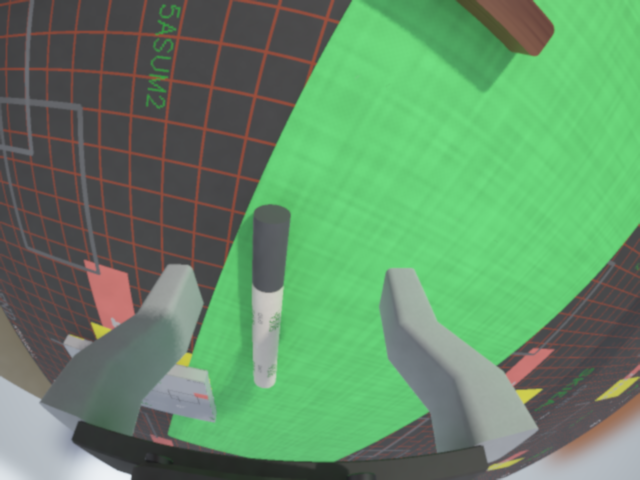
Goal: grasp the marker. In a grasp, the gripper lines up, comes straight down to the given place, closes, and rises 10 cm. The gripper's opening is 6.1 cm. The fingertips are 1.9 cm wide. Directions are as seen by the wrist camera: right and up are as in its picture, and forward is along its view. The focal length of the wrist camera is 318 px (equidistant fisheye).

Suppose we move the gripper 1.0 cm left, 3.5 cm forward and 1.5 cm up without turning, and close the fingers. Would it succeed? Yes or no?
No
